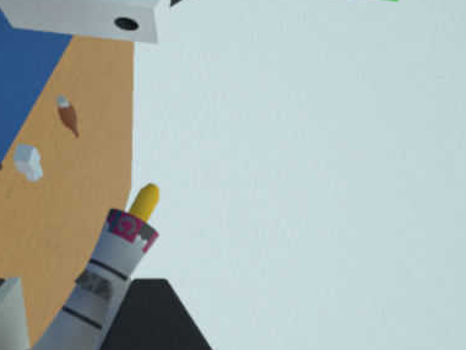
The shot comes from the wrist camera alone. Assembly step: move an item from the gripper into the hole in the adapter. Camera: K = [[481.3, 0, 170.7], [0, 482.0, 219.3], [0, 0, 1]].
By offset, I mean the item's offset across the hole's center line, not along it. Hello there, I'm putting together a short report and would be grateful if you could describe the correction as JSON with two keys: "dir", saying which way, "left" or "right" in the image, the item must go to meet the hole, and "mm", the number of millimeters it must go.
{"dir": "left", "mm": 9}

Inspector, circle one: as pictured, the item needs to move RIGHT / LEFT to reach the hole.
Left

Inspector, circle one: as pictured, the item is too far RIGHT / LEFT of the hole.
Right

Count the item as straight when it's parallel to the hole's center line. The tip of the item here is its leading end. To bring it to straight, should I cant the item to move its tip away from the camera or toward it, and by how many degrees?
Tip toward the camera, 6.0°

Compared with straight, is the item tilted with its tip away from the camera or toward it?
It's tilted with its tip away from the camera.

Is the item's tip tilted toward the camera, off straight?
No.

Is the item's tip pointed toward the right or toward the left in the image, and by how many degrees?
Toward the right, 19.4°

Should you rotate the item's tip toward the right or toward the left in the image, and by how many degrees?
Toward the left, 19.4°

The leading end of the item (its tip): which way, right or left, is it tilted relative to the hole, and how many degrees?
Right, 19.4°

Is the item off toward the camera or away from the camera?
away from the camera

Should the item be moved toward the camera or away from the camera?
toward the camera

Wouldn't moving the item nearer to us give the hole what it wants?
Yes
